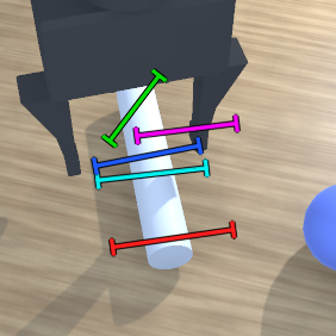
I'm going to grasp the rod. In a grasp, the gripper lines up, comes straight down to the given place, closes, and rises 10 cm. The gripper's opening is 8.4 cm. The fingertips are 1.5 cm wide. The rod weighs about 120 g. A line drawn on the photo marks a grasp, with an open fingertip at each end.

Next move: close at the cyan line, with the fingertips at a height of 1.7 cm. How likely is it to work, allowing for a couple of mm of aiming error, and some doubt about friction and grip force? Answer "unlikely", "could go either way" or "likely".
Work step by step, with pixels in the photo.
Open fingertips: [97, 180] and [206, 168]
Way in: clear.
The fingers overlap it by 1.5 cm from their tips.
Width at the pads: 3.1 cm
Once gripped, the pads press on it about 5° from head-on.
Weight: about 120 g
Center of mass: [151, 167], 0.7 cm horizontally from the middle of where it's gripped
The pads can hold that.
Answer: likely
